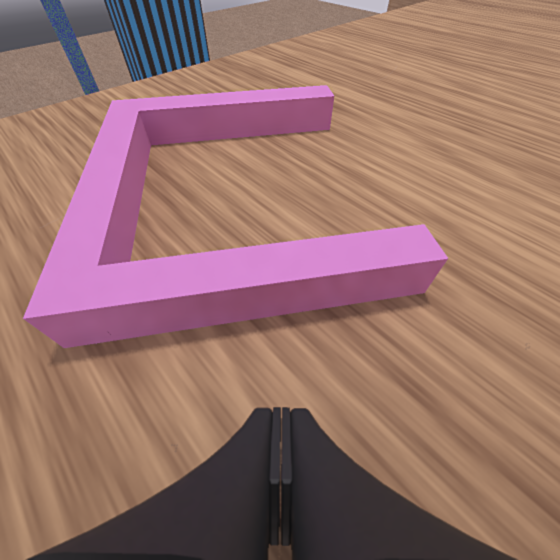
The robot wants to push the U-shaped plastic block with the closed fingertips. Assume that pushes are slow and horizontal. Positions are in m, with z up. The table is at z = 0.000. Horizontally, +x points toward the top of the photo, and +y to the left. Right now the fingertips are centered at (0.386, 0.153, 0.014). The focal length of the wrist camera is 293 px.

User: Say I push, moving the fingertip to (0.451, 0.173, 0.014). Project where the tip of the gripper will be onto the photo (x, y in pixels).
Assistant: (231, 256)

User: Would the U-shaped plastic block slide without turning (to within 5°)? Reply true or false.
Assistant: true

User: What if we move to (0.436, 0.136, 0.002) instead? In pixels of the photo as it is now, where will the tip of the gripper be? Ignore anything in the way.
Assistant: (321, 302)

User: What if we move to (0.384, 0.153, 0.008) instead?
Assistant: (280, 448)

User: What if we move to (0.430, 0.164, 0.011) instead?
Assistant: (251, 302)

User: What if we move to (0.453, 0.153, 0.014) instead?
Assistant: (280, 252)
